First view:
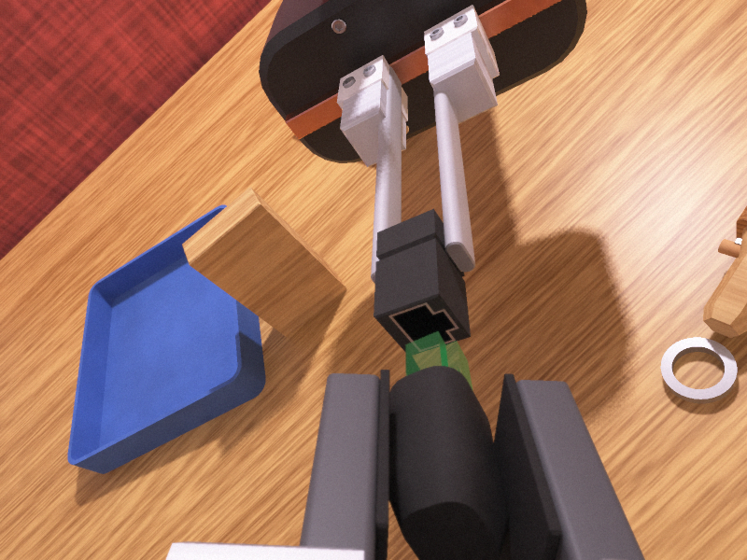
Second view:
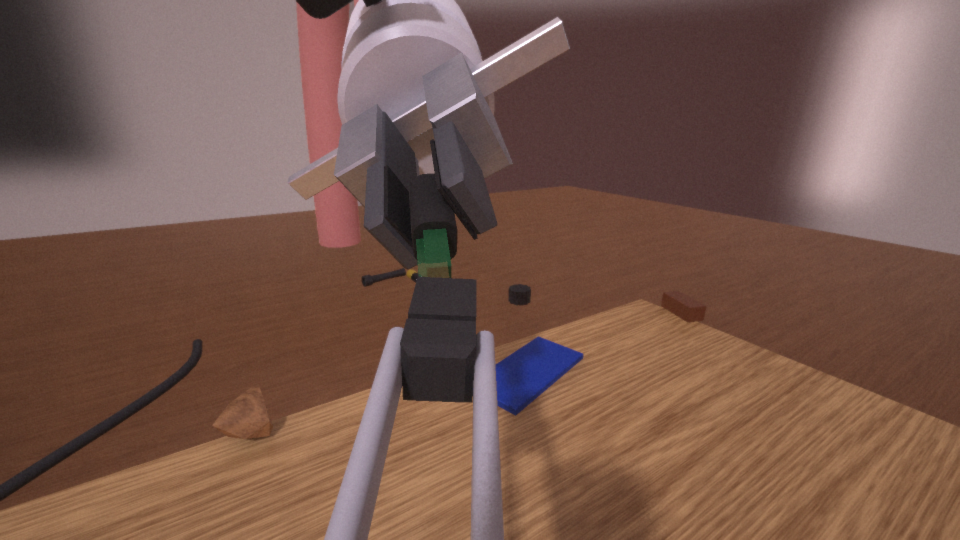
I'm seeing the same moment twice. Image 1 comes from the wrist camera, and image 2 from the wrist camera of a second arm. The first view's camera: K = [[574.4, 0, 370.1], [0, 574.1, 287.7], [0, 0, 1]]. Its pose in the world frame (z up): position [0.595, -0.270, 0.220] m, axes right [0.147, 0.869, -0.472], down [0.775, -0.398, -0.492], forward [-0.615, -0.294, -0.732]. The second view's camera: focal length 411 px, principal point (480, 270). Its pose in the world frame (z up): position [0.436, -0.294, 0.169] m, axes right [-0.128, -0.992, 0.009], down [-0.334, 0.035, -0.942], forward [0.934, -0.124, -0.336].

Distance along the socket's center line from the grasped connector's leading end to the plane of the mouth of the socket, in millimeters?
9 mm
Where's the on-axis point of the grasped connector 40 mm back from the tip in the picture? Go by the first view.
(450, 537)
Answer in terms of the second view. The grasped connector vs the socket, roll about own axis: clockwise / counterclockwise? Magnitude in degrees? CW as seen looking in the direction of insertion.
Clockwise, 1.8 degrees
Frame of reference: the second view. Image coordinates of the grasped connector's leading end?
(439, 281)
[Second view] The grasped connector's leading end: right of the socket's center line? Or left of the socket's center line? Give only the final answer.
Left
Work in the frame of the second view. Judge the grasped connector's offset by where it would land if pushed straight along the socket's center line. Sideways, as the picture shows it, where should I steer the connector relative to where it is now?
Further right
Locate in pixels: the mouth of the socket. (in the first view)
(422, 328)
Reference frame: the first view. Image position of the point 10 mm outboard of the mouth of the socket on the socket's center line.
(424, 369)
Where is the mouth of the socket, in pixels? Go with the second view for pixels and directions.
(446, 302)
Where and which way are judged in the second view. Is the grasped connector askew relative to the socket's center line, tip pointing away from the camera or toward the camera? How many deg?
Away, 17.5 degrees
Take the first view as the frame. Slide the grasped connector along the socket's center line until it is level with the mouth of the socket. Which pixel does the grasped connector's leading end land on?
(433, 322)
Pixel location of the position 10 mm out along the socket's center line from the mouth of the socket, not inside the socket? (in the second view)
(449, 282)
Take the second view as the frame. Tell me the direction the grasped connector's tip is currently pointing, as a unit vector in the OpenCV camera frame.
[0.15, 0.73, -0.66]
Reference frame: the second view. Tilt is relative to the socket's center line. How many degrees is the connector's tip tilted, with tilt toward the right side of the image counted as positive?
11.6°
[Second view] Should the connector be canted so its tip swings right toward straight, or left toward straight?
Left
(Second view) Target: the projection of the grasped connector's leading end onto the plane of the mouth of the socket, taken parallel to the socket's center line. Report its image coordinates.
(436, 300)
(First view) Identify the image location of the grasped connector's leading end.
(435, 361)
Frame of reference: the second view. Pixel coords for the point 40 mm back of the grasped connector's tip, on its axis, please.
(429, 192)
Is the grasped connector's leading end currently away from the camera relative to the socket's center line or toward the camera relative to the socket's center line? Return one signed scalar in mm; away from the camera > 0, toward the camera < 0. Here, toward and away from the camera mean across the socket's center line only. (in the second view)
0
